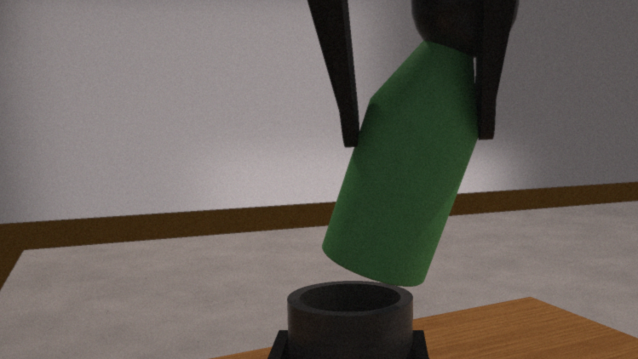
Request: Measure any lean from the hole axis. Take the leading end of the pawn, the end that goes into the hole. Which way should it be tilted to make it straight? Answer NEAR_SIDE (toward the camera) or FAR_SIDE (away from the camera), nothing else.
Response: NEAR_SIDE
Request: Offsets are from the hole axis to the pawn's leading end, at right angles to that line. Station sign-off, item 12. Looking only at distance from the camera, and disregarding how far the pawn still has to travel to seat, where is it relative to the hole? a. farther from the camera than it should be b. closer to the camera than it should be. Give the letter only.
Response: b
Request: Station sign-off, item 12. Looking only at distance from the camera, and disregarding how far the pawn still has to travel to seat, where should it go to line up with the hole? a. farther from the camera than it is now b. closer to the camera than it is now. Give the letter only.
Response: a
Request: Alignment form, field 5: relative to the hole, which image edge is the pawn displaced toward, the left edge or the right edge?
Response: Right edge
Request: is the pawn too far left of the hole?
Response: no
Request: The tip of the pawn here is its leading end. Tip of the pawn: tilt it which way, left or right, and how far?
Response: 19° to the right
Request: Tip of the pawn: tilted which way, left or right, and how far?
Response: 19° to the left
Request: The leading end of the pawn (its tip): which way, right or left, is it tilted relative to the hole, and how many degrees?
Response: Left, 19°
